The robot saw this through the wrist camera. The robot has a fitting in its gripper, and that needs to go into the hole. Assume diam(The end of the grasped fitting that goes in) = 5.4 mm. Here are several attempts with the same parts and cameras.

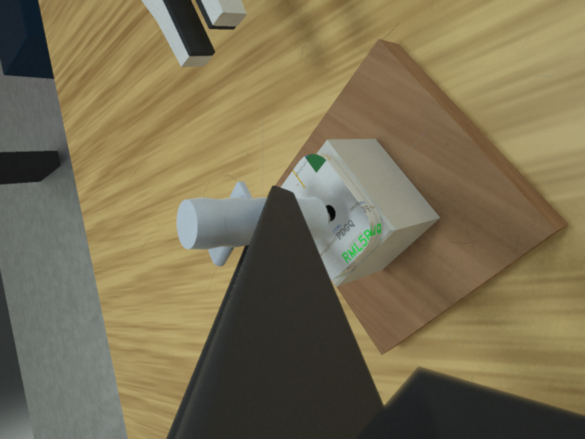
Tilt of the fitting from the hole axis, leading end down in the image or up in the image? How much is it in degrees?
Down, 7°
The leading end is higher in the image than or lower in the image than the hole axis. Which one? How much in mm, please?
Lower, 2 mm
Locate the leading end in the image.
(325, 218)
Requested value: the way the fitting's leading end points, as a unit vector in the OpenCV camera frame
[0.80, -0.03, 0.60]

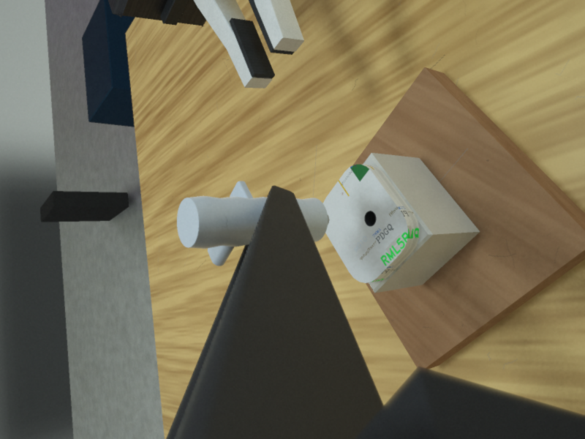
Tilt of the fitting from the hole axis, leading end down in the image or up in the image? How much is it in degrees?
0°
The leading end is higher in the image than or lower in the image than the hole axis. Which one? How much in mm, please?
0 mm
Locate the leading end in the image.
(324, 219)
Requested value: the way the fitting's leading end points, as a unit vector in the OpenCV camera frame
[0.78, -0.02, 0.62]

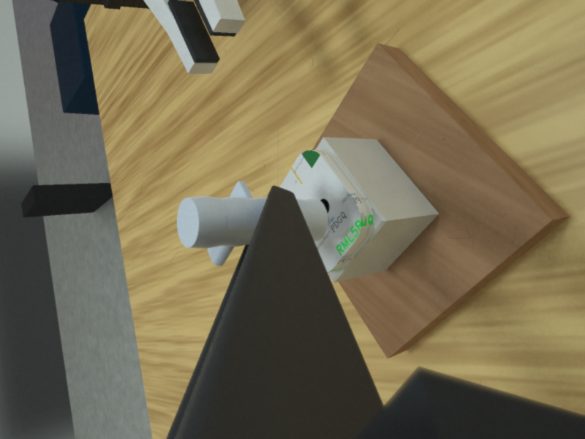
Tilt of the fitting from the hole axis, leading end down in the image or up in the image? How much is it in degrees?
Down, 4°
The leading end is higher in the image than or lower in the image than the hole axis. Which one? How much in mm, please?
Lower, 5 mm
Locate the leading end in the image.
(324, 219)
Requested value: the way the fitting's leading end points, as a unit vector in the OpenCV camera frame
[0.78, -0.02, 0.62]

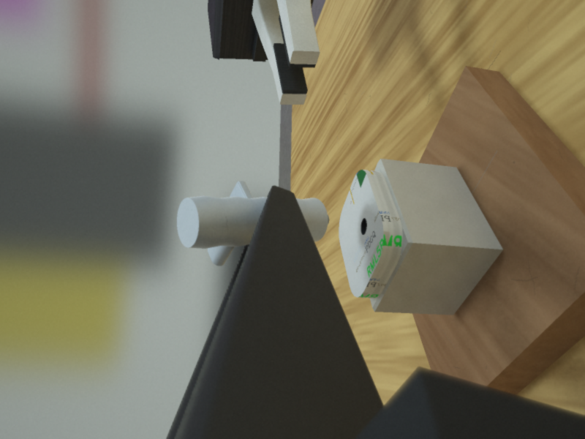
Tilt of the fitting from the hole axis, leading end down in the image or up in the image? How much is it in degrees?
Up, 5°
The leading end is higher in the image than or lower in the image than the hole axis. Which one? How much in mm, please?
Higher, 1 mm
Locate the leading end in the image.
(324, 219)
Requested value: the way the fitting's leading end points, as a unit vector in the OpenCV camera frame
[0.78, -0.02, 0.62]

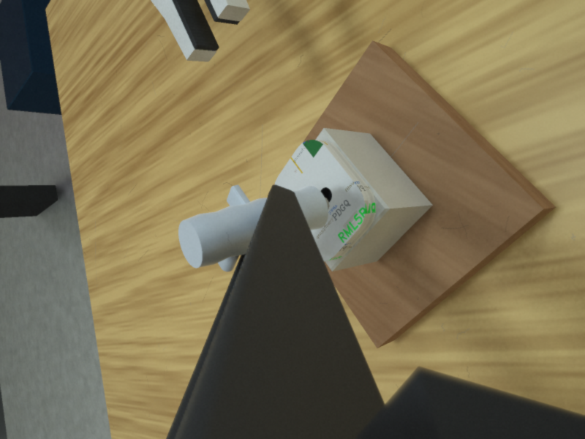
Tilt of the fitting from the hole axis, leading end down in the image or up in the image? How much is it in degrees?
Up, 10°
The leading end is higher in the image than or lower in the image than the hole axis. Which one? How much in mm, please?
Lower, 3 mm
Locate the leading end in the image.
(324, 204)
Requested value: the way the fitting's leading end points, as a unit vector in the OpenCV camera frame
[0.77, -0.24, 0.59]

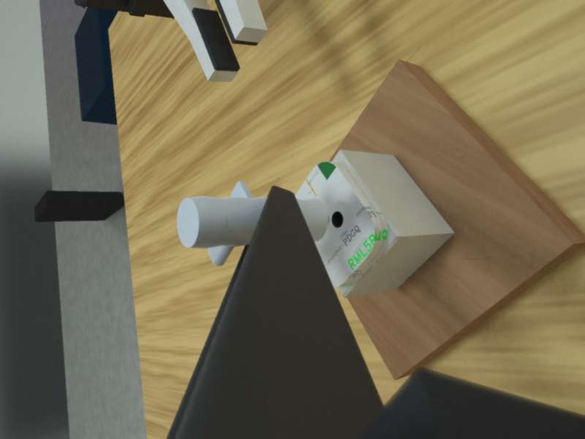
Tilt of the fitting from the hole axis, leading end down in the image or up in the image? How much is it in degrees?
0°
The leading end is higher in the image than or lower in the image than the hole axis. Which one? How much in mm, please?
0 mm
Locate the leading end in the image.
(324, 219)
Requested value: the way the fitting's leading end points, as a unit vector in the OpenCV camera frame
[0.78, -0.02, 0.62]
